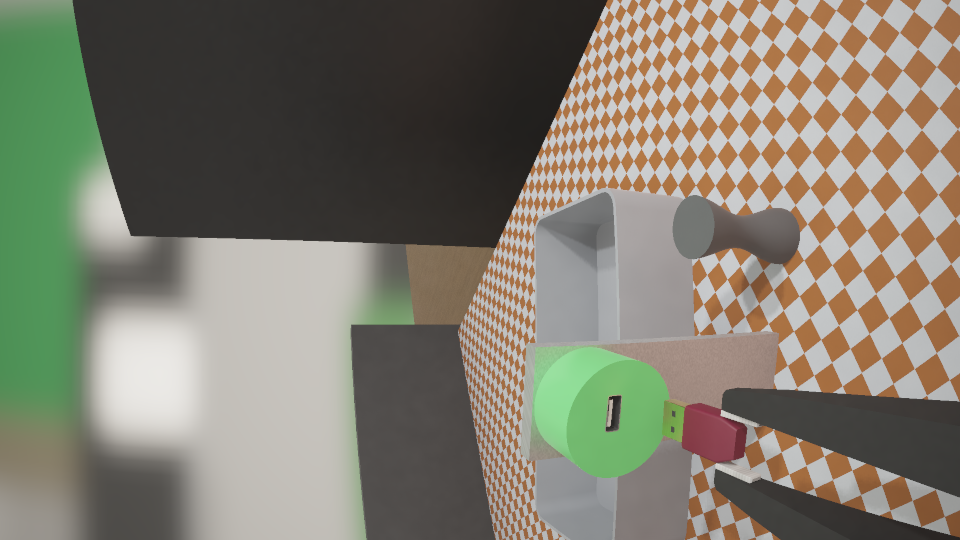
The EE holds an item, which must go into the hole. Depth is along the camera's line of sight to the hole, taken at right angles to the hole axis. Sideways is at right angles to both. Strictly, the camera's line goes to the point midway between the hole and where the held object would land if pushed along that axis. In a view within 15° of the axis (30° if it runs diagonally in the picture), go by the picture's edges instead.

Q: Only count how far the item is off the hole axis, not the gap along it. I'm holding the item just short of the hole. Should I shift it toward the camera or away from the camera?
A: I should shift it toward the camera.
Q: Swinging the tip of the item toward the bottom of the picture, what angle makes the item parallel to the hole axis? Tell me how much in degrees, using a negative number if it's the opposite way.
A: -2
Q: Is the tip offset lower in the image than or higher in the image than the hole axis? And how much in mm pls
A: 7 mm higher
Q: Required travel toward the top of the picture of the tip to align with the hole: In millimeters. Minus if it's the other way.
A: -7
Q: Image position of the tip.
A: (667, 416)
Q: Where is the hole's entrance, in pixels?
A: (613, 413)
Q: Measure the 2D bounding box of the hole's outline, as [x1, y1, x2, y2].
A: [605, 395, 621, 431]
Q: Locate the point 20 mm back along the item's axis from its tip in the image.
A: (707, 431)
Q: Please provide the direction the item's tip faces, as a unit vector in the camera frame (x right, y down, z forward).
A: [-0.31, 0.00, 0.95]
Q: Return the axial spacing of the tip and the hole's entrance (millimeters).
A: 13
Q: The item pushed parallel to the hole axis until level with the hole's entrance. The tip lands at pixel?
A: (644, 406)
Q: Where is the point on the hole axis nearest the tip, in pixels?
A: (635, 424)
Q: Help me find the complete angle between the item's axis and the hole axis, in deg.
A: 2
